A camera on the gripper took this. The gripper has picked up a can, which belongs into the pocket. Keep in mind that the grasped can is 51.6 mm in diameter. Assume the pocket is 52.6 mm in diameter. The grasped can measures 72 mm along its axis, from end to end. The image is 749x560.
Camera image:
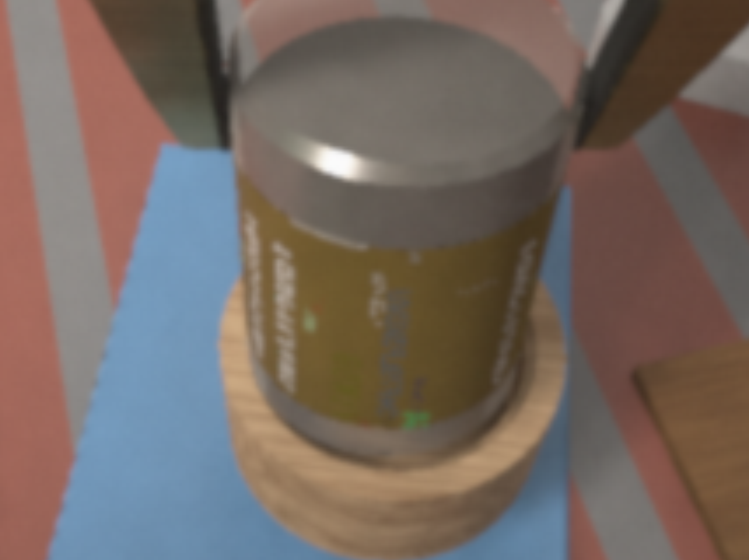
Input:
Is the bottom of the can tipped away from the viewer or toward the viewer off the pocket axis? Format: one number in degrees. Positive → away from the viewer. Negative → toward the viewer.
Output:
-5
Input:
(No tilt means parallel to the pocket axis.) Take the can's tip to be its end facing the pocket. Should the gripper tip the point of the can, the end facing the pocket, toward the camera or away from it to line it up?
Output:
Away from it
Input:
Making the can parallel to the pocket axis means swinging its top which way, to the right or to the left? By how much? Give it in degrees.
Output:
Right, 1°
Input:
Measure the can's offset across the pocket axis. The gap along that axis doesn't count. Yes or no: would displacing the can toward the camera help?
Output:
No
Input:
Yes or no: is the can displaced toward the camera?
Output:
Yes
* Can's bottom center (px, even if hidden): (381, 344)
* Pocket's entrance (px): (392, 338)
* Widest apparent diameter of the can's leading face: 247 px
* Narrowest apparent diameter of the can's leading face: 199 px
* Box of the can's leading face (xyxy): [258, 251, 504, 451]
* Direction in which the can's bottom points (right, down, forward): [0.00, 0.63, 0.78]
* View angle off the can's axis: 36°
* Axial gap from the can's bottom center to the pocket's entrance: 2.4 mm
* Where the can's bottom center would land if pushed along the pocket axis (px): (380, 351)
